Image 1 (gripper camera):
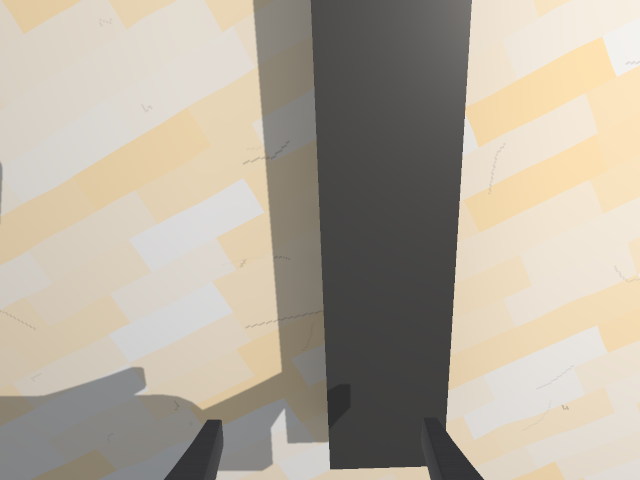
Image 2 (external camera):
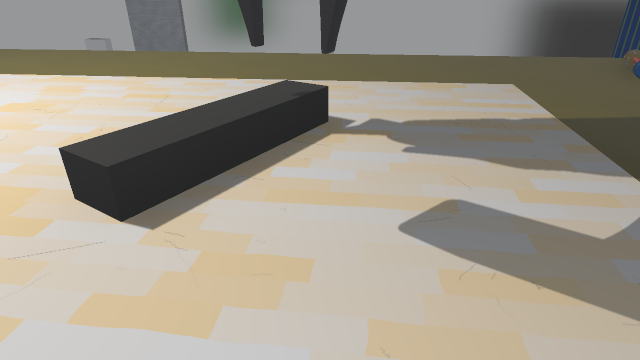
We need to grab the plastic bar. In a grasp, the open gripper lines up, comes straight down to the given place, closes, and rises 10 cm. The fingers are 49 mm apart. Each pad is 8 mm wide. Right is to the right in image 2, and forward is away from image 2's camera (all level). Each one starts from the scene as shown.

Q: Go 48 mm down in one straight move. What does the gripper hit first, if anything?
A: The plastic bar

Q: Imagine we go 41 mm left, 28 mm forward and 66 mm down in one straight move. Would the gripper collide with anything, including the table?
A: Yes.

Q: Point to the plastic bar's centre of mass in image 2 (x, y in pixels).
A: [226, 131]

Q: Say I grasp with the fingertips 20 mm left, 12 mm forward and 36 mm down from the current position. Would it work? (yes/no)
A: yes

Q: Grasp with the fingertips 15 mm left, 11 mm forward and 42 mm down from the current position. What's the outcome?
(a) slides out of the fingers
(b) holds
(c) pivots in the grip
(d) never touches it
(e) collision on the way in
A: b

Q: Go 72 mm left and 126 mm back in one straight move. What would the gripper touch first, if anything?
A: Nothing
